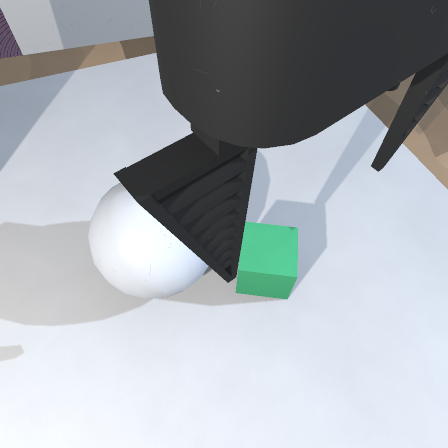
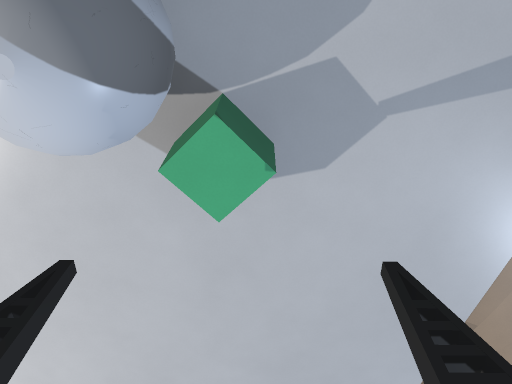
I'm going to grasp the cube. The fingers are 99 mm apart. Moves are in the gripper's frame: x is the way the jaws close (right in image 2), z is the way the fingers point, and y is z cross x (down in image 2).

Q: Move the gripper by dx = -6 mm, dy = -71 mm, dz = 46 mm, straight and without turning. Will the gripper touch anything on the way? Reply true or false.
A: true

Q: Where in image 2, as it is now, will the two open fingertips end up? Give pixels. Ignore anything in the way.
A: (71, 20) and (357, 18)
